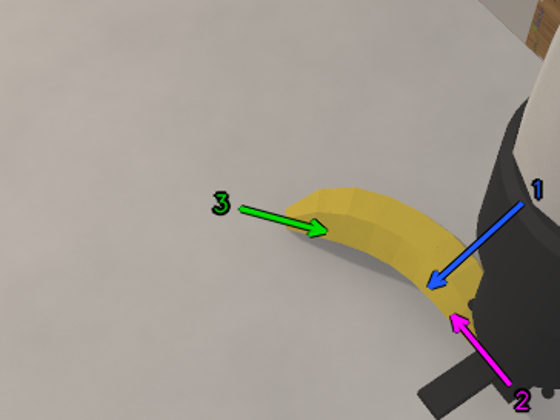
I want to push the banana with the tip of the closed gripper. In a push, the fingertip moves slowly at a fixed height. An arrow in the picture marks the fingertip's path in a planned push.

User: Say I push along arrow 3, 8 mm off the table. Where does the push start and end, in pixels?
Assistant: From [241, 208] to [323, 231]

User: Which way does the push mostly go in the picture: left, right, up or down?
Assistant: right

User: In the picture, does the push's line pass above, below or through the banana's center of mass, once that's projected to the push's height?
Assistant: Through it

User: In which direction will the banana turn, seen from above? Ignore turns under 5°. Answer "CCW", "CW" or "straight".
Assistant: straight
